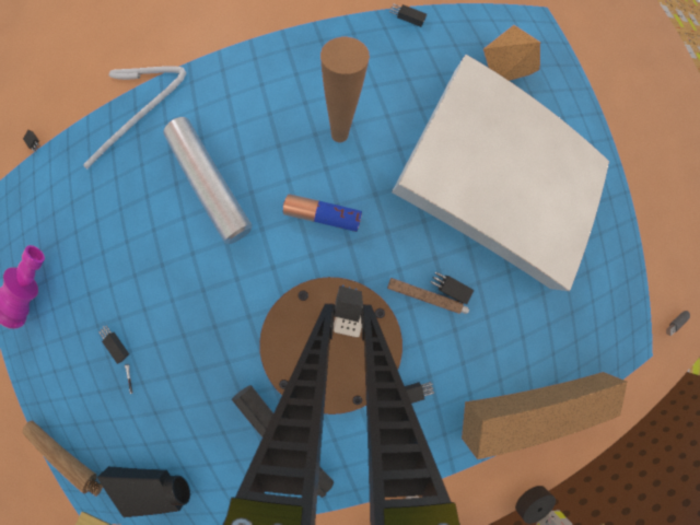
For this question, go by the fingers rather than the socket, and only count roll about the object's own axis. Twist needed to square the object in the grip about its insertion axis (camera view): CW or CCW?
CCW
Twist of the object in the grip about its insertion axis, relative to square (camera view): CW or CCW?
CW
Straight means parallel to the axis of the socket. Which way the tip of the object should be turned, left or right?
It should be turned to the left.
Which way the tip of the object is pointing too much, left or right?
It points too much to the right.
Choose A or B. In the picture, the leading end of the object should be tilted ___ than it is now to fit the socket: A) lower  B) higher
A
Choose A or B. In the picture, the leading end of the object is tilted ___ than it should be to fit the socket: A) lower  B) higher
B
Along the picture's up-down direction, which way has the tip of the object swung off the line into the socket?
Upward
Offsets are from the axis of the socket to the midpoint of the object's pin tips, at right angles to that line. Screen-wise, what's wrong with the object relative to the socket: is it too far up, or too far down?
It's too far up on the screen.
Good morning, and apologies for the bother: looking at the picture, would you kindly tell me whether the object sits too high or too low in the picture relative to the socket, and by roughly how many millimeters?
Too high, by 22.0 mm
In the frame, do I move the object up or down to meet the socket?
down
